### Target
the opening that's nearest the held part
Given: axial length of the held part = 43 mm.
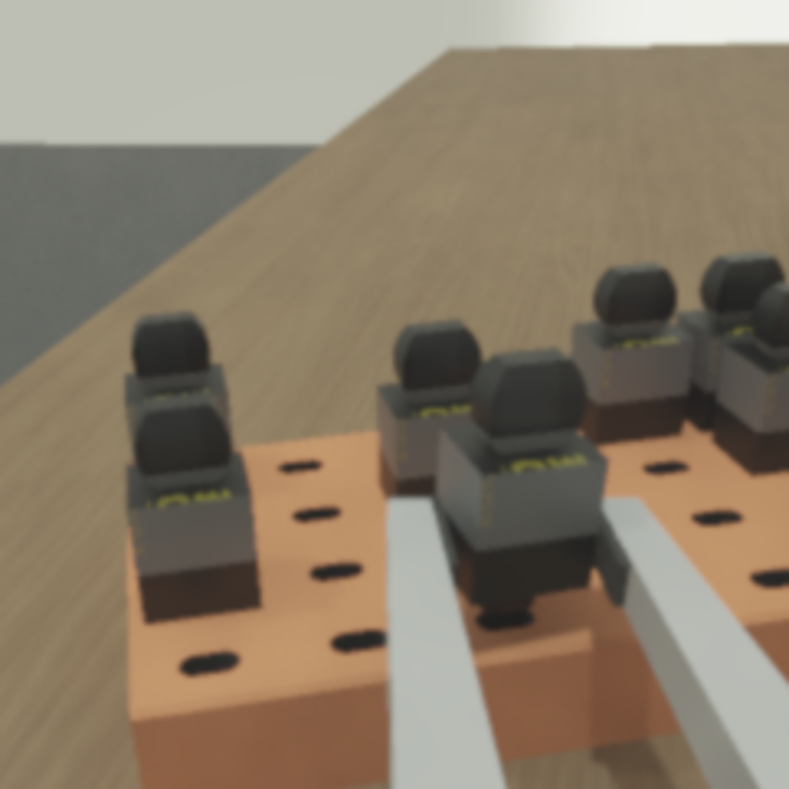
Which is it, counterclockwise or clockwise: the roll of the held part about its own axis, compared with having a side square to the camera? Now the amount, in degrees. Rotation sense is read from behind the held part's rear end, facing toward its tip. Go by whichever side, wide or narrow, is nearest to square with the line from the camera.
Counterclockwise, 28°
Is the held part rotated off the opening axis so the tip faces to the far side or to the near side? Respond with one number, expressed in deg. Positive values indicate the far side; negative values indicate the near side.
-1
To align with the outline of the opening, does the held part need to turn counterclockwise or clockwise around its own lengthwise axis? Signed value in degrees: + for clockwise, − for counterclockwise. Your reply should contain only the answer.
5
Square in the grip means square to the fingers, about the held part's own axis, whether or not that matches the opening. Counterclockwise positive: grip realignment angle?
-14°
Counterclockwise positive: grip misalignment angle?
+14°
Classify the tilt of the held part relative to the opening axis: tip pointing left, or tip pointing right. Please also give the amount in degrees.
Left, 3°
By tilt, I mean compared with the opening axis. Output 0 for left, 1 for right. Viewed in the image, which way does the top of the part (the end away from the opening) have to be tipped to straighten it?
0
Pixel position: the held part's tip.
(505, 603)
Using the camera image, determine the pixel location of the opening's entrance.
(505, 619)
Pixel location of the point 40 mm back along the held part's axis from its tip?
(530, 375)
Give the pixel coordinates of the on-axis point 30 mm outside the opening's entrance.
(511, 456)
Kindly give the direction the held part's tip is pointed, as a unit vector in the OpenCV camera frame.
[-0.01, 0.90, 0.44]
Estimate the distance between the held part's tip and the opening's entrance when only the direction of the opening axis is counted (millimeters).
3 mm
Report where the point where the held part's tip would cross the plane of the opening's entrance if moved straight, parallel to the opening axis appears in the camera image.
(505, 619)
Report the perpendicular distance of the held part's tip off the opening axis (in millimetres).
0 mm
